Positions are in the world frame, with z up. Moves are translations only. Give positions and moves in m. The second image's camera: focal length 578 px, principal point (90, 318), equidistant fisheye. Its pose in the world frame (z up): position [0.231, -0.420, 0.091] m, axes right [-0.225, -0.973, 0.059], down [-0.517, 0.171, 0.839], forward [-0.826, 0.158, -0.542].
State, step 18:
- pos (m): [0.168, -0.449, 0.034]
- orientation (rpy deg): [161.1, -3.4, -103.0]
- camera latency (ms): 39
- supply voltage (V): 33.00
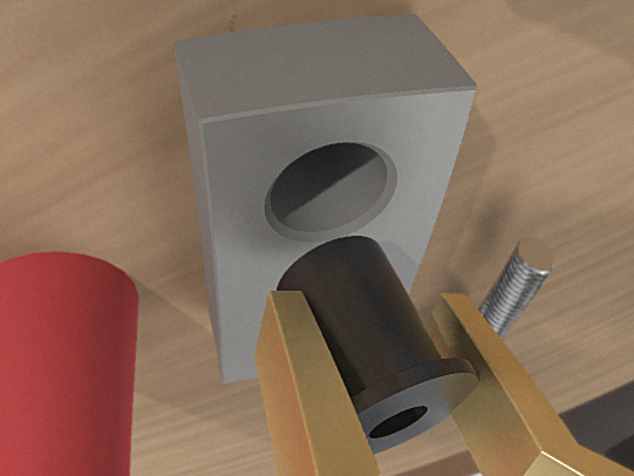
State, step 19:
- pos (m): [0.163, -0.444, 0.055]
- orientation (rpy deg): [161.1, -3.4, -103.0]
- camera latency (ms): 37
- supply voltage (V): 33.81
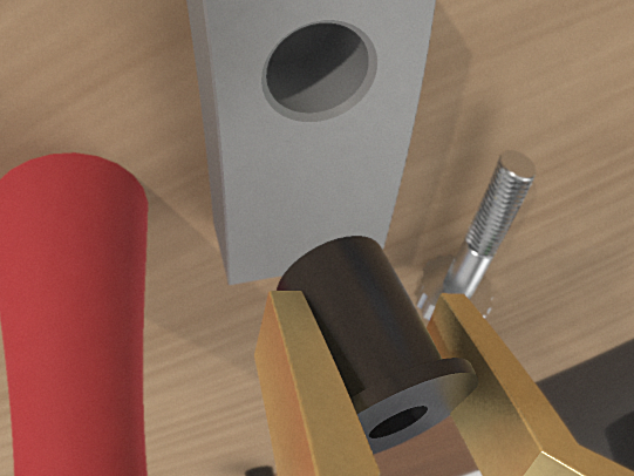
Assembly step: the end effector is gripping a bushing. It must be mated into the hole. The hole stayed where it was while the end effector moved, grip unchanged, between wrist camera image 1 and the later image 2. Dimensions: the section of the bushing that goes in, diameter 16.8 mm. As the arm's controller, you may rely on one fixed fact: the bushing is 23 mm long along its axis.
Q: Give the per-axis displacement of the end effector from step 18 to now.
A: [-0.005, 0.005, 0.021]
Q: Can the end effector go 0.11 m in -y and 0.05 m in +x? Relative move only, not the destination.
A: [0.050, -0.110, 0.000]
